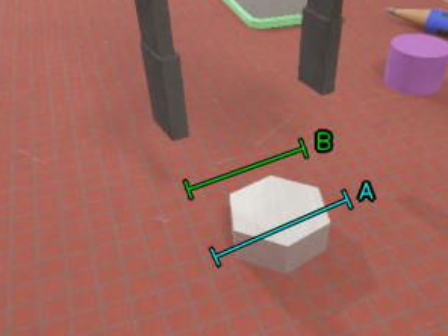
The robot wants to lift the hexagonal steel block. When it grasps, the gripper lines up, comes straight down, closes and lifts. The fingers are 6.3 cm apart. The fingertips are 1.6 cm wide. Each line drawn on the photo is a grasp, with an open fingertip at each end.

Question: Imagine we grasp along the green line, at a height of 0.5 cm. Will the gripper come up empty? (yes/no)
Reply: yes
